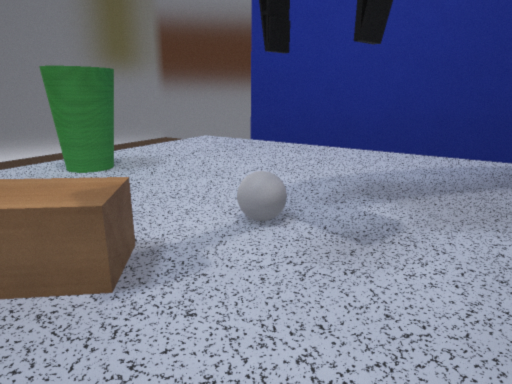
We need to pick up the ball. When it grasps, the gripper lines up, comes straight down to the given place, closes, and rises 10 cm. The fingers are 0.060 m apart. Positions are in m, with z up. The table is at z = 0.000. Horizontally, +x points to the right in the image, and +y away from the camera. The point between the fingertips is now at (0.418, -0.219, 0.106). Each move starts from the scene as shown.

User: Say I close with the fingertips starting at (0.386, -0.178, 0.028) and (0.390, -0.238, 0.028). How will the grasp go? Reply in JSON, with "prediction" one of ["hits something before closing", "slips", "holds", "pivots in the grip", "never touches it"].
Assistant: {"prediction": "slips"}

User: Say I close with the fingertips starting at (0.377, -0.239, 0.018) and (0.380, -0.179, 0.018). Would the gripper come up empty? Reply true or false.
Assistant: false

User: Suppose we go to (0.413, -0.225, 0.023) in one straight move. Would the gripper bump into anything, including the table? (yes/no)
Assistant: yes

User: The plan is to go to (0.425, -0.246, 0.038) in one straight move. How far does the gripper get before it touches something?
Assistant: All the way
